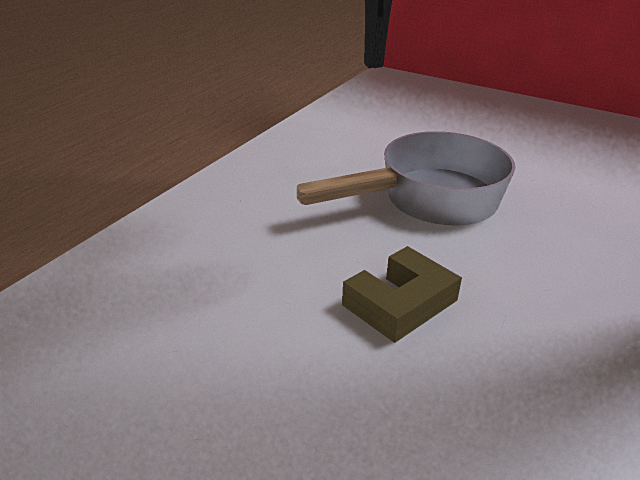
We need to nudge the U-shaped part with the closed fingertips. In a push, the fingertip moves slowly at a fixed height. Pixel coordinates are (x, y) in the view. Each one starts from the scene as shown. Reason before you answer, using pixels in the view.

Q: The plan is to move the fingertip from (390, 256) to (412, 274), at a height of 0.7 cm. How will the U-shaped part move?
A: Center of mass: (404, 293)
Looking along the push, its line passes 3.0 cm left of the center of mass.
Pushing on the left turns it clockwise.
Answer: It slides, and turns clockwise by about 20° (seen from above).

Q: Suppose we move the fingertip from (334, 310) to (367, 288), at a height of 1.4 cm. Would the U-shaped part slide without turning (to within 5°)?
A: Center of mass: (404, 293)
Looking along the push, its line passes 2.7 cm left of the center of mass.
Pushing on the left turns it clockwise.
Answer: No

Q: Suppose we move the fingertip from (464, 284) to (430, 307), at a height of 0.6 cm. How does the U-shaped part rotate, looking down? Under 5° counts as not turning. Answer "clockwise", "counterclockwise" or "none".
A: Center of mass: (404, 293)
Looking along the push, its line passes 2.3 cm left of the center of mass.
Pushing on the left turns it clockwise.
Answer: clockwise

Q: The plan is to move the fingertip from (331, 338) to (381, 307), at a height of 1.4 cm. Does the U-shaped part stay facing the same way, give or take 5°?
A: Center of mass: (404, 293)
The line of the push goes through the center of mass.
That leaves almost no lever to turn it.
Answer: Yes

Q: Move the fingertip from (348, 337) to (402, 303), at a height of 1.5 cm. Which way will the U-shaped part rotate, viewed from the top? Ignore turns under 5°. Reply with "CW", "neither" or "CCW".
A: Center of mass: (404, 293)
Looking along the push, its line passes 1.0 cm right of the center of mass.
Pushing on the right turns it counterclockwise.
Answer: CCW

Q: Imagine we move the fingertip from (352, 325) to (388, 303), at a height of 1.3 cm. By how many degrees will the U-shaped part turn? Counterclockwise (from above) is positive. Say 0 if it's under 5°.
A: Center of mass: (404, 293)
The line of the push goes through the center of mass.
That leaves almost no lever to turn it.
Answer: 0
